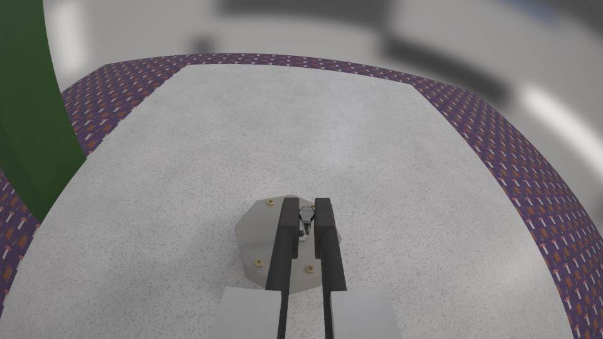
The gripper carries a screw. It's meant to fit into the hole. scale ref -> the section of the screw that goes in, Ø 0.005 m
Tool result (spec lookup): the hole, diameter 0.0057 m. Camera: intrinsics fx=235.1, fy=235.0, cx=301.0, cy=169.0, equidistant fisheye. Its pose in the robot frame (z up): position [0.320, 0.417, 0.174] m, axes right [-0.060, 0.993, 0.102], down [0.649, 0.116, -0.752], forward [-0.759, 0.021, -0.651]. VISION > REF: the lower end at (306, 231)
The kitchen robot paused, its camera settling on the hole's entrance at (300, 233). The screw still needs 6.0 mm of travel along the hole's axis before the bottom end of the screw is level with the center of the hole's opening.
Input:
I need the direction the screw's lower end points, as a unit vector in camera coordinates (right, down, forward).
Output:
[0.02, 0.53, 0.85]
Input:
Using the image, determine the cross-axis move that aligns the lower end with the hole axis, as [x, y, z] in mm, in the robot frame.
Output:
[-2.4, -3.6, 0.0]
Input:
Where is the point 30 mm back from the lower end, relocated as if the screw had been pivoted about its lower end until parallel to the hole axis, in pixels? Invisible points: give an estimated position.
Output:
(313, 201)
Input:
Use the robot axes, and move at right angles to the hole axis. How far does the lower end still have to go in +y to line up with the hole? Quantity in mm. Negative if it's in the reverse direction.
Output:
-4
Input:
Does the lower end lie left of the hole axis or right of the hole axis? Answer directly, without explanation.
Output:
Right
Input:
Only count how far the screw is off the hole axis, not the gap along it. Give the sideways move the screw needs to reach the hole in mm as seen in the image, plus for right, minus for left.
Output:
-4 mm
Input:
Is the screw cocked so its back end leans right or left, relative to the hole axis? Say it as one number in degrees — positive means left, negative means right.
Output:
4
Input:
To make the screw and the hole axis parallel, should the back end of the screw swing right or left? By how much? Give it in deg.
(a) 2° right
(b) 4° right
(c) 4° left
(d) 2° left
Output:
b
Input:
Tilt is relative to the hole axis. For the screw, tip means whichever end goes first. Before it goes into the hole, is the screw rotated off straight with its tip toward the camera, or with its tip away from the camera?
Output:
It's rotated with its tip away from the camera.
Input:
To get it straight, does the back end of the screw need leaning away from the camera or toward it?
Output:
Away from the camera
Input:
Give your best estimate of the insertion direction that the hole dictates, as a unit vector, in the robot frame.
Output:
[0.00, 0.00, -1.00]
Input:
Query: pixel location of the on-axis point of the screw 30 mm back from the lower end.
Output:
(306, 215)
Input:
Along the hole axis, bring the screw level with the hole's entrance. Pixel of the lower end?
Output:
(305, 236)
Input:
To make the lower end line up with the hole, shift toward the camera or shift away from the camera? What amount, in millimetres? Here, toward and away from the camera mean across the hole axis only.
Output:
Away, 2 mm
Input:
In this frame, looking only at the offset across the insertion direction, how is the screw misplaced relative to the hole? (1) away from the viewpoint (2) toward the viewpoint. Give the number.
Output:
2
